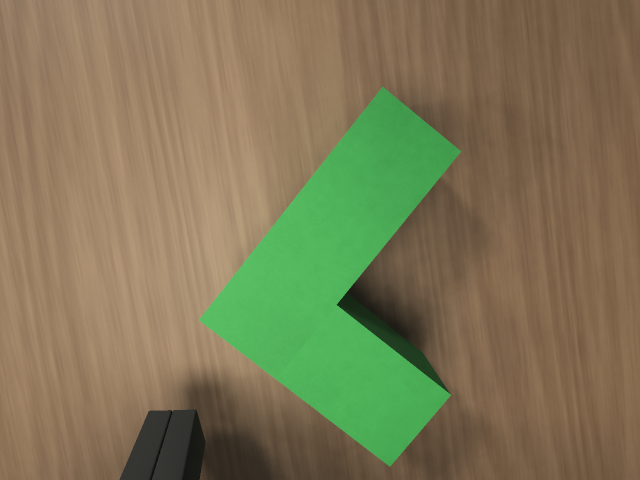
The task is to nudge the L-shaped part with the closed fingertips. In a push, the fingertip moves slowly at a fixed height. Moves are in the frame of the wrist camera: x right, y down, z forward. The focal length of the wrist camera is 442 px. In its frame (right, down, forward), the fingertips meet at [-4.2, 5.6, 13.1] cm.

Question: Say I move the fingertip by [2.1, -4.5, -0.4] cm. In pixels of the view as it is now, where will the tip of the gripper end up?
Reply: [246, 278]

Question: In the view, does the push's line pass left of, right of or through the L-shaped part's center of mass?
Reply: Left of it

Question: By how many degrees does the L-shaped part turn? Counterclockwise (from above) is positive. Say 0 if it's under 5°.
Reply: -23
